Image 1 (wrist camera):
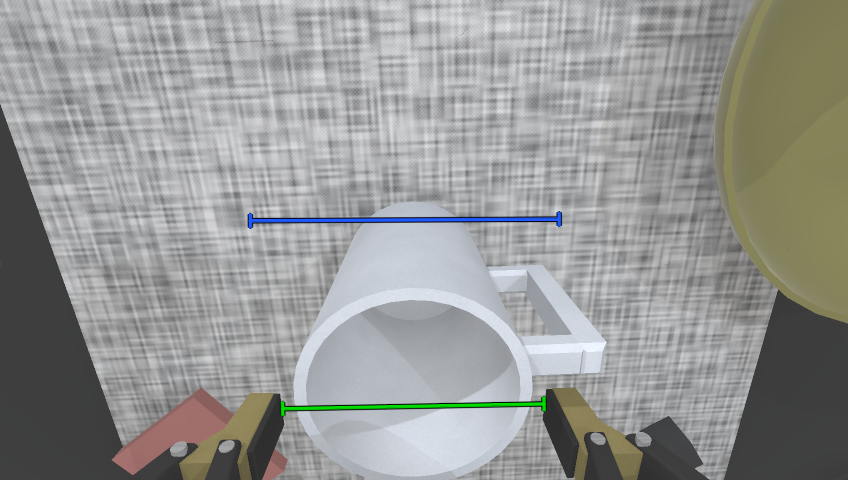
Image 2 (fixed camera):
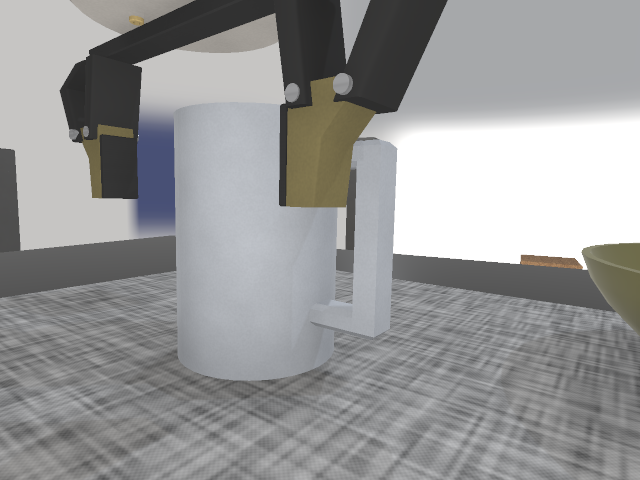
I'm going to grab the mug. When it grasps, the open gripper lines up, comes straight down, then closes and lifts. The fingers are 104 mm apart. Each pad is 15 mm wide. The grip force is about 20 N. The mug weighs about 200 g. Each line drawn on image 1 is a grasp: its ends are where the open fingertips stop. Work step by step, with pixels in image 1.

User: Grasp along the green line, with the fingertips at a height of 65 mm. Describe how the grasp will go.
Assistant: Open fingertips: (282, 408) and (544, 403)
Way in: clear.
The fingers overlap it by 34 mm from their tips.
They meet a corner or a slope.
That's too steep for friction to hold.
Answer: It slips out as the fingers close.
